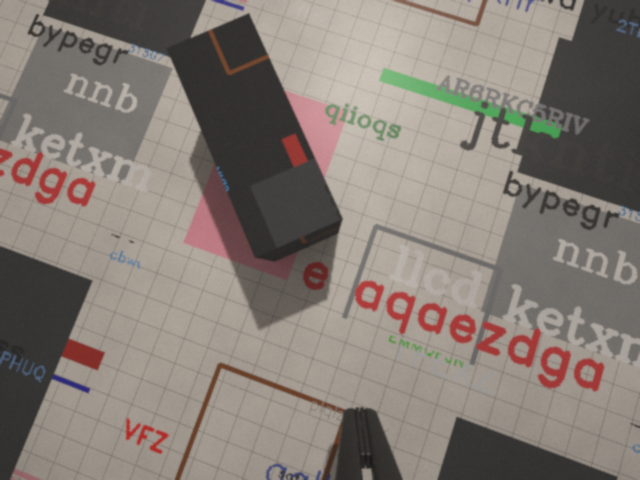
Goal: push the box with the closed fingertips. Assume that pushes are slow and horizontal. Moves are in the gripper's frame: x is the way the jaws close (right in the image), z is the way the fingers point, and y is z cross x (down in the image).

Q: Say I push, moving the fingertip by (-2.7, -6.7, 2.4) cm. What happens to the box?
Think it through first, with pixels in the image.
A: The push goes from (359, 413) to (276, 193).
In the image, it goes mostly up.
The center of mass is at (263, 153). Projected to the push's height, it's at (255, 137).
The push's line passes through the center of mass.
Pushing up, through the center of mass, slides it with almost no turn.
Answer: It slides along with almost no turn.
